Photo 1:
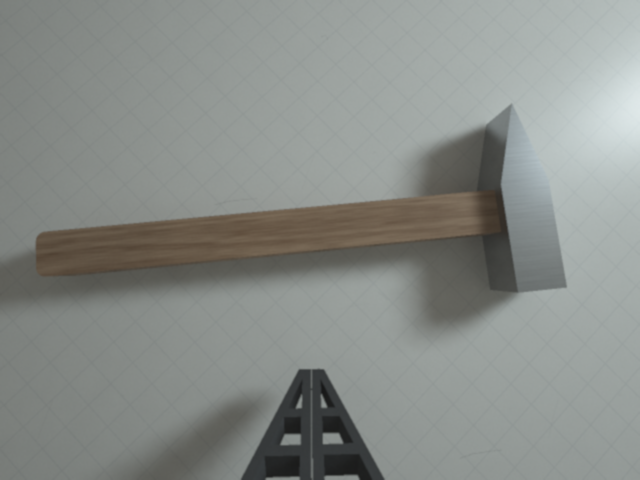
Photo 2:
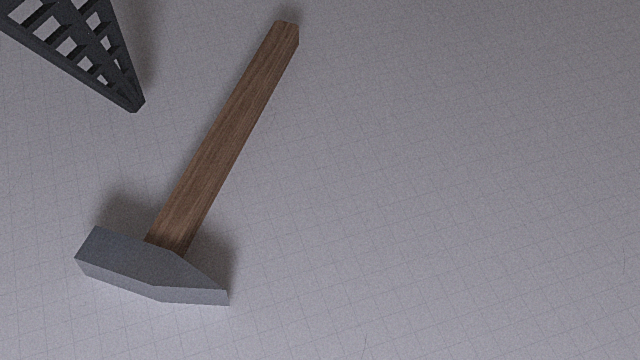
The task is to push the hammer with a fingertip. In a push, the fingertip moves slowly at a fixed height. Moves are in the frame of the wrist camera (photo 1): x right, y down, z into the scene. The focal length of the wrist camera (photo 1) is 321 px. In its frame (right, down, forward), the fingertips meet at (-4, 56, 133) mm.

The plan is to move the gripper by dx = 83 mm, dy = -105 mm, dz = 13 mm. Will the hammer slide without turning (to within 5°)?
No.
